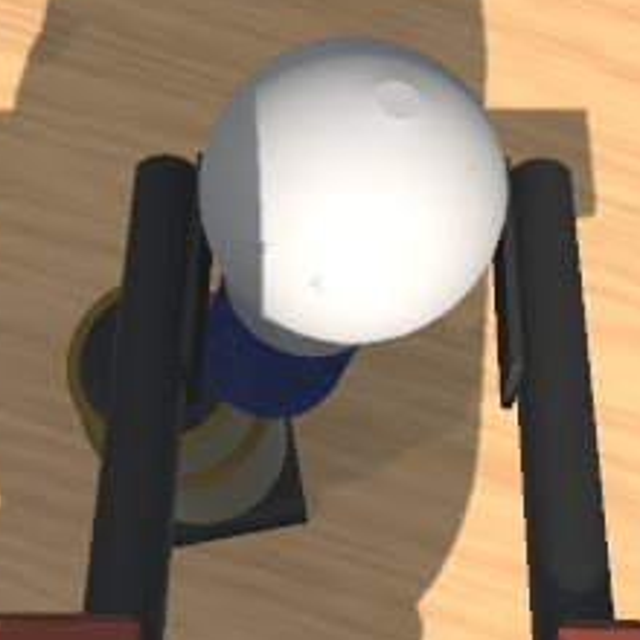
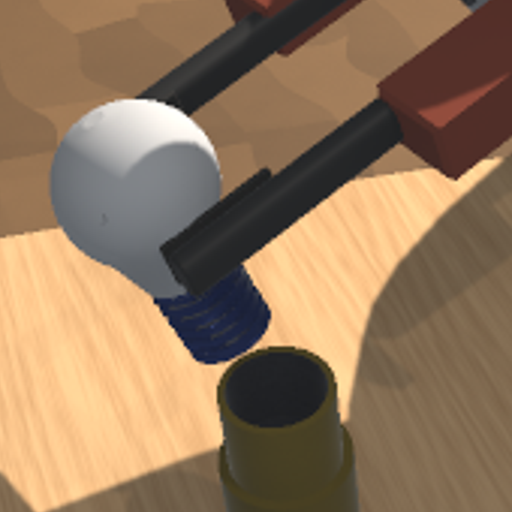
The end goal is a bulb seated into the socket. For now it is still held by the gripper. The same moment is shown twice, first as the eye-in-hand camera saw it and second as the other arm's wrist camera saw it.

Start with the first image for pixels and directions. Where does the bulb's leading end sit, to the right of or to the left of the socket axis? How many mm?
13.4 mm right
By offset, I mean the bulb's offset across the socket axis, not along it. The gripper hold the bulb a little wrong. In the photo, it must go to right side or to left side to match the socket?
Left side
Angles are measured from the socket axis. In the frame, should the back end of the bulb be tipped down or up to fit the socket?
down
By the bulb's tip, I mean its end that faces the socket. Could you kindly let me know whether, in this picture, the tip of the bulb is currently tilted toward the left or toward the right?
The tip is tilted toward the left.
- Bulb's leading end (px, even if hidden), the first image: (268, 354)
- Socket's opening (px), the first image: (156, 361)
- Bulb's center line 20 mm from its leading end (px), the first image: (312, 269)
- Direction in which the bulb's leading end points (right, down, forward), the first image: [-0.27, 0.54, 0.80]
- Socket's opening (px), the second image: (276, 389)
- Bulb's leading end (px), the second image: (231, 333)
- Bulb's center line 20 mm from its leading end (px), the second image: (178, 251)
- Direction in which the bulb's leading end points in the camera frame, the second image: [0.48, 0.67, 0.57]
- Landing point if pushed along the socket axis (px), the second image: (233, 347)
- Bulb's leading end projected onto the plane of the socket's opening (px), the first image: (270, 362)
